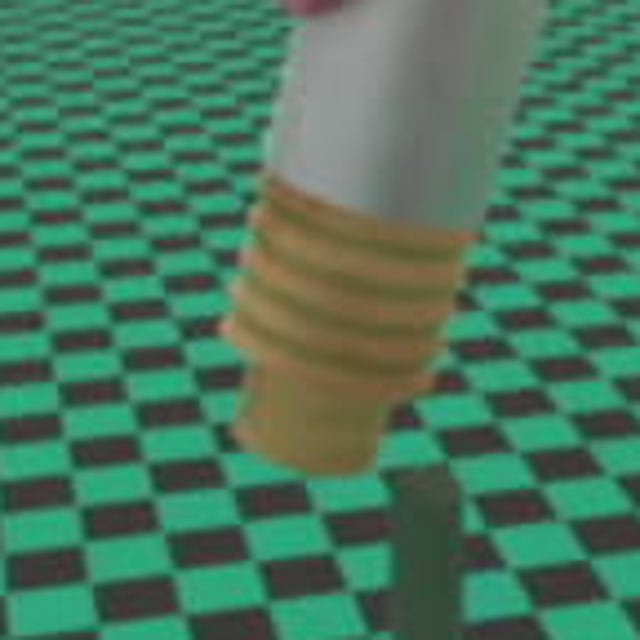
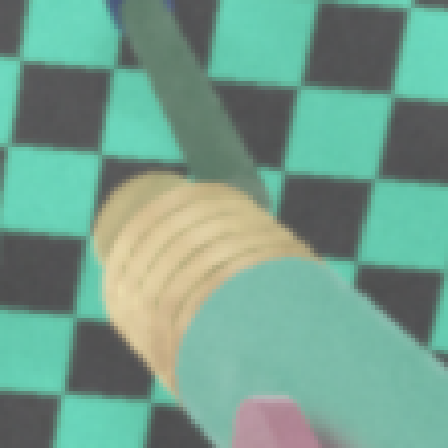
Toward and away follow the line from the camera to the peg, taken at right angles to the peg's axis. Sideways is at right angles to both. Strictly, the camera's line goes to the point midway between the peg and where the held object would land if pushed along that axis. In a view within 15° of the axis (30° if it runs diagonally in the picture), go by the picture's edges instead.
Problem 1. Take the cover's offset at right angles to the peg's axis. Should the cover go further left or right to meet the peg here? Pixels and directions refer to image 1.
right

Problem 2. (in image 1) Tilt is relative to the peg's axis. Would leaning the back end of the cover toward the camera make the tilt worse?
No

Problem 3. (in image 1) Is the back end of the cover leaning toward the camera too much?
No

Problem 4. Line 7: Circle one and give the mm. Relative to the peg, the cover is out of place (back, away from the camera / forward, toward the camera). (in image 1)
Forward, toward the camera, 2.6 mm

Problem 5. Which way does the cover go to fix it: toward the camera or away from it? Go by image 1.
Away from the camera, 2.6 mm.

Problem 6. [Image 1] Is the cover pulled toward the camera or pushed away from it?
pulled

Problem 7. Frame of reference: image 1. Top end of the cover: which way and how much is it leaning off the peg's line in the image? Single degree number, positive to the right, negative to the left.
16°

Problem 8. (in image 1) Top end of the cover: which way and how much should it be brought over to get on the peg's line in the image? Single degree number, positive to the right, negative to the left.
-16°
